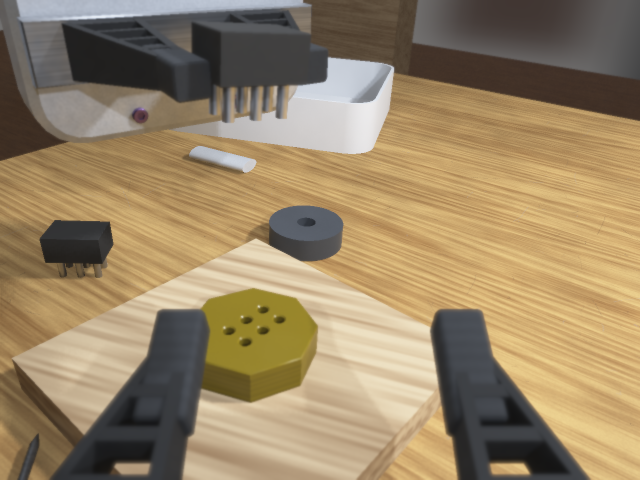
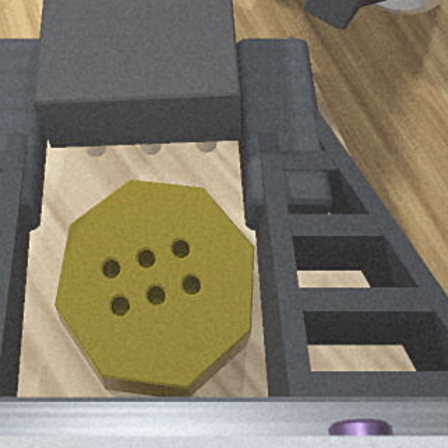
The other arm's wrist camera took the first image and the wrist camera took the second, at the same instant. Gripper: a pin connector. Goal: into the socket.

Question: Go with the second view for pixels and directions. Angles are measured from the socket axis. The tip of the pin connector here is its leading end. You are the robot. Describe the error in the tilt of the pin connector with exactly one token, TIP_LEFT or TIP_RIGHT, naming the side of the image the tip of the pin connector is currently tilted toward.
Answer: TIP_RIGHT

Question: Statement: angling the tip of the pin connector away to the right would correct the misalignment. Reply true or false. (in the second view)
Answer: false

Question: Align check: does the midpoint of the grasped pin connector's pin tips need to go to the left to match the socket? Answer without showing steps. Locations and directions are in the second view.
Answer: yes

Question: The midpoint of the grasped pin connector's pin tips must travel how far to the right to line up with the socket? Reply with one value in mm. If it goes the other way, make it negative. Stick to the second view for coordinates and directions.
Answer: -0.8

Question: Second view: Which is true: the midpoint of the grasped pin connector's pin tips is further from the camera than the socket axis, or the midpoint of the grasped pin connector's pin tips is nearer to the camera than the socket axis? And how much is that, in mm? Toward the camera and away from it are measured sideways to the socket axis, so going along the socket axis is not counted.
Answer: 0.4 mm nearer

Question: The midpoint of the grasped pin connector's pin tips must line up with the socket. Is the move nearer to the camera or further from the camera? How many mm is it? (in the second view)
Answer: 0.4 mm further

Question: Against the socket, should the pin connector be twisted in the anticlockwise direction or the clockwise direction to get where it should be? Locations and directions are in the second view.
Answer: anticlockwise

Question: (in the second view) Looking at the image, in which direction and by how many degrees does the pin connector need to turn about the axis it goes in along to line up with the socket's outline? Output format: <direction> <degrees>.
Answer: counterclockwise 15.2

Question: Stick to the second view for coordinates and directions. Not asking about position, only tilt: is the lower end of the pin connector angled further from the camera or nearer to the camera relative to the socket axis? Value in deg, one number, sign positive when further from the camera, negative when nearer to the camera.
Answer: +0.8
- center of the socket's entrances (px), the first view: (254, 324)
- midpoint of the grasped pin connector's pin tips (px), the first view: (248, 115)
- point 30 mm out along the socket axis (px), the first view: (253, 249)
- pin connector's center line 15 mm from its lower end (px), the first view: (250, 58)
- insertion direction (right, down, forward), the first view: [-0.05, 0.86, 0.50]
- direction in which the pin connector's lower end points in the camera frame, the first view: [-0.10, 0.88, 0.46]
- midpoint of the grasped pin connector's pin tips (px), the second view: (150, 119)
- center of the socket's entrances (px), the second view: (151, 276)
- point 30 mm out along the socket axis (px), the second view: (149, 224)
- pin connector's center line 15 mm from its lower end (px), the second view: (141, 67)
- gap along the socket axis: 72.7 mm
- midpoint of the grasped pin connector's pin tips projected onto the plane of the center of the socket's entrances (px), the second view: (155, 277)
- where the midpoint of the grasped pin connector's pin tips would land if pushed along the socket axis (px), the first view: (251, 324)
